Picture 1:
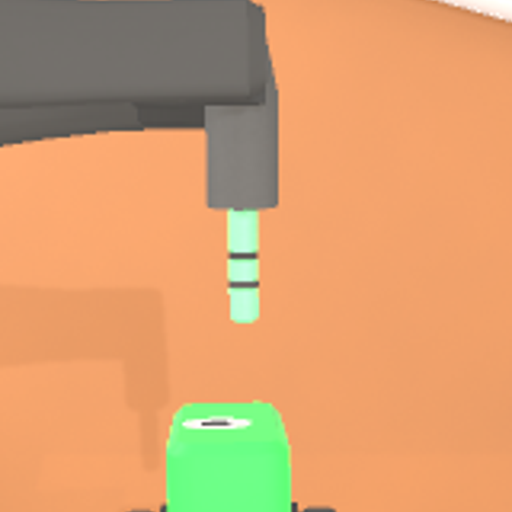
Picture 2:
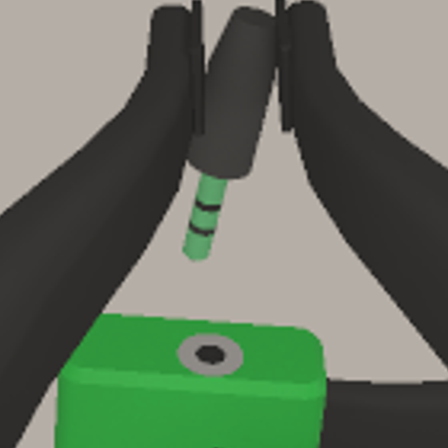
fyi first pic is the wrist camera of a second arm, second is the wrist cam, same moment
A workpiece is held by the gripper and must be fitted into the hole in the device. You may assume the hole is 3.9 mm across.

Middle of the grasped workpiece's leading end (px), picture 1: (244, 321)
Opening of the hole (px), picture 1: (216, 423)
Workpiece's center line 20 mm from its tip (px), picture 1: (242, 154)
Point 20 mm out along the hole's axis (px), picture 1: (212, 257)
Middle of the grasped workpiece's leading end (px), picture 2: (194, 255)
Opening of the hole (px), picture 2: (210, 354)
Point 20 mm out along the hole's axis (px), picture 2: (224, 220)
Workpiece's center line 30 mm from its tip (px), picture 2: (247, 47)
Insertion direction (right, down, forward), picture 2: [-0.09, 0.94, 0.32]
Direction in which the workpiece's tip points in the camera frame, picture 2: [-0.22, 0.92, 0.31]
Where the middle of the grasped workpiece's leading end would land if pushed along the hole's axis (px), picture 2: (187, 335)
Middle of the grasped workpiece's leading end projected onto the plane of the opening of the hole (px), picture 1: (246, 419)
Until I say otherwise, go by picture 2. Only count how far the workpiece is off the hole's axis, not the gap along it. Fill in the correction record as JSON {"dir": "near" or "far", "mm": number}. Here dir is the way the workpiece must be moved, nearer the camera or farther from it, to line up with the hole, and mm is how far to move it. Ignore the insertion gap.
{"dir": "near", "mm": 3.5}
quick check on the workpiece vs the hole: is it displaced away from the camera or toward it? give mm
away from the camera, 3.5 mm
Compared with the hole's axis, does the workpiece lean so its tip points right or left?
Left
